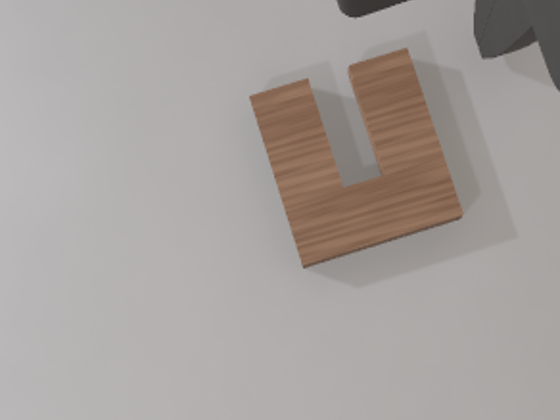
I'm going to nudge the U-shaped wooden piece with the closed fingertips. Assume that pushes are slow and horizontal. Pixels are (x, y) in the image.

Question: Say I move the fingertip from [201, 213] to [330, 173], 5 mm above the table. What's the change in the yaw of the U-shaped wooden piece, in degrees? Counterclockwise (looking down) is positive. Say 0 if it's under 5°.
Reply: 0
